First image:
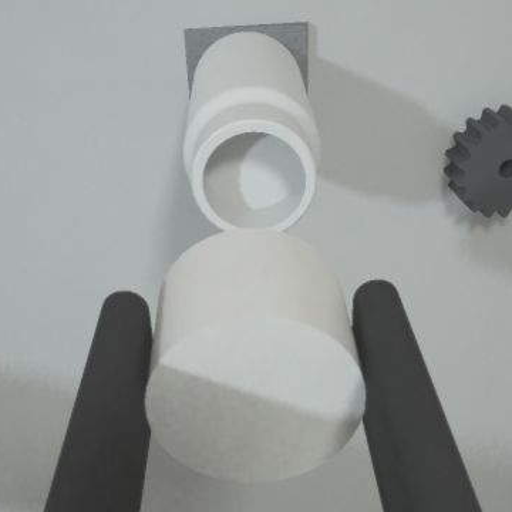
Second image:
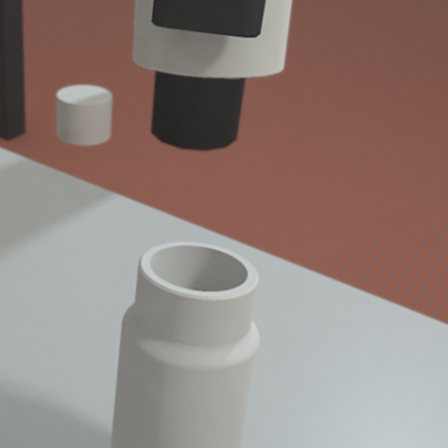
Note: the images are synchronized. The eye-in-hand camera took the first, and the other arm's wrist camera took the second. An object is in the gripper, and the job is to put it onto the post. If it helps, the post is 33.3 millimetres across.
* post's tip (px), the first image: (254, 182)
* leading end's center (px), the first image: (251, 310)
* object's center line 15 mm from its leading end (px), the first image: (253, 354)
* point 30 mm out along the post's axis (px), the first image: (257, 233)
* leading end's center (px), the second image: (207, 63)
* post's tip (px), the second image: (198, 267)
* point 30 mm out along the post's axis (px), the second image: (211, 164)
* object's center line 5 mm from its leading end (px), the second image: (208, 43)
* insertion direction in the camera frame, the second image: [-0.08, 0.93, 0.35]
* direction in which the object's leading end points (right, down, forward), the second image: [-0.04, 0.94, 0.35]
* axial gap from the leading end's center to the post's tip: 55.8 mm
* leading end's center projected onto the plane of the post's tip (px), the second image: (183, 260)
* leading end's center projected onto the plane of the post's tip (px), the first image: (246, 199)

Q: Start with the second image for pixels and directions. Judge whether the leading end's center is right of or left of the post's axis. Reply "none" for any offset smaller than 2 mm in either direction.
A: left

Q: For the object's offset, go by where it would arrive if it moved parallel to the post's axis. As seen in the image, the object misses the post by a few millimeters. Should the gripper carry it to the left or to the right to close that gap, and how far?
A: To the right, 4.5 mm

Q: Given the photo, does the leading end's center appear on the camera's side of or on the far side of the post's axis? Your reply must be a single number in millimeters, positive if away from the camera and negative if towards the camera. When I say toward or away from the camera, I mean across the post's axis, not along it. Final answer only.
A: +2.6

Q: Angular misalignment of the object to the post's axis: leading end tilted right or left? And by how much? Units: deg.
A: 2 degrees right

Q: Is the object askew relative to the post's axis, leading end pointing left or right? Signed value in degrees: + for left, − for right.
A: -2

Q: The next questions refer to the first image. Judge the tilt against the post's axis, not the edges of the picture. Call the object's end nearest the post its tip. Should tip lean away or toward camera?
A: away

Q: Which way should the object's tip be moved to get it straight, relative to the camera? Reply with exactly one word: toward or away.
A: away
